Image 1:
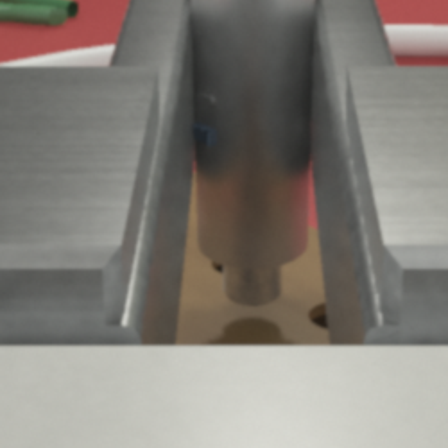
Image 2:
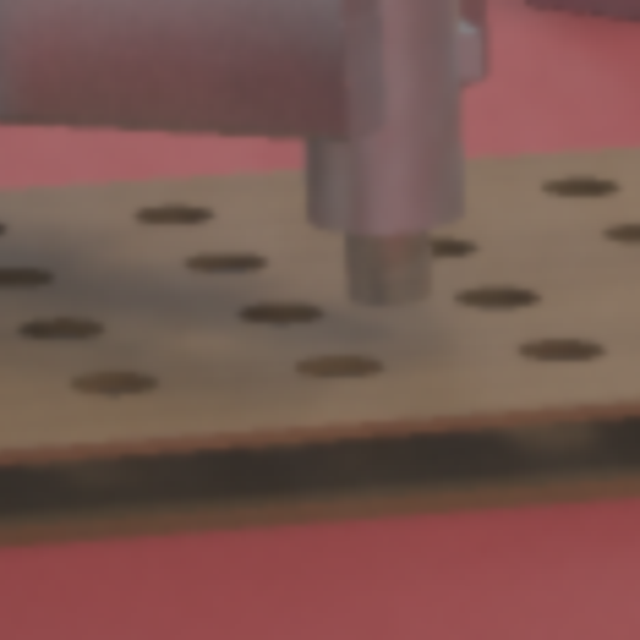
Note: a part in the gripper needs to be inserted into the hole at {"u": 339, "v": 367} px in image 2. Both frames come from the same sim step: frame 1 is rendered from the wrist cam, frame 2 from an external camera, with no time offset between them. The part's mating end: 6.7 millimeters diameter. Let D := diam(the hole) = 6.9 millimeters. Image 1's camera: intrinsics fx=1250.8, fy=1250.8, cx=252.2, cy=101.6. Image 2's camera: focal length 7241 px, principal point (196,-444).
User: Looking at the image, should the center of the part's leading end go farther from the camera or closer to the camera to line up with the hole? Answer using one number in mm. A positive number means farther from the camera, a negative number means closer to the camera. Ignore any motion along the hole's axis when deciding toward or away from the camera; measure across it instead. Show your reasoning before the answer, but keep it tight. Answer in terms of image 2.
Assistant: Image 2: leading end at (389,296), hole at (339,367)
Image 1: leading end at (252,291), hole at (338,315)
Let g be the gap along the axis, d the offset away from image 2's camera, and s the offset to the right in image 2
s ≈ 3.9 mm
In image 2 it looks 5.4 mm out along the axis: 0.97 g + 0.25 d = 5.4
In image 1 it looks -9.7 mm across the axis (right is positive): -0.87 d - 0.49 s = -9.7
Solving: g = 3.3 mm, d = 9.0 mm
Final answer: -9.0
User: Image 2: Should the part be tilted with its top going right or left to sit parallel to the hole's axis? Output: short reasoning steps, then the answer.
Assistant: Leading end at (389,296)
10 mm back along its center line: (384,169)
If it were straight, that would be at (389,170)
The difference has a component of 5.0 px left
At about 12.97 px/mm, that's 5.0 / 12.97 = 0.4 mm
Its top leans asin(0.4 / 10) = 2° that way, so its leading end points right
Final answer: right
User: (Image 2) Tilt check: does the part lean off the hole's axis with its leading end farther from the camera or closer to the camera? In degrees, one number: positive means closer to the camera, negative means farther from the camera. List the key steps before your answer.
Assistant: Leading end at (389,296)
10 mm back along its center line: (384,169)
If it were straight, that would be at (389,170)
The difference has a component of 0.5 px farther from the camera
At about 2.93 px/mm, that's 0.5 / 2.93 = 0.2 mm
Its top leans asin(0.2 / 10) = 1° that way, so its leading end points closer to the camera
Final answer: 1
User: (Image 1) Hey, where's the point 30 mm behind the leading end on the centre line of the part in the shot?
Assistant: (252,40)
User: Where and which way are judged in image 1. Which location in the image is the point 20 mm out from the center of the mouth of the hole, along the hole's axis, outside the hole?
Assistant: (342,152)
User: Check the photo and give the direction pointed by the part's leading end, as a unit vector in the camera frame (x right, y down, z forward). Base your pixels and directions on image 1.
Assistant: [0.00, 0.93, 0.37]
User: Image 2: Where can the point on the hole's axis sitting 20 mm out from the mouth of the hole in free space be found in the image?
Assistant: (338,109)
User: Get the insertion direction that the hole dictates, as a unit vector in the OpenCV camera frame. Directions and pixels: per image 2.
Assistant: [0.01, 0.99, 0.14]
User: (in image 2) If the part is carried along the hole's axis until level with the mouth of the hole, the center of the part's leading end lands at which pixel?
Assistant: (390,337)
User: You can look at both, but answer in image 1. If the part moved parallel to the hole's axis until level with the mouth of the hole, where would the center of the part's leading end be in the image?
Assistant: (252,317)
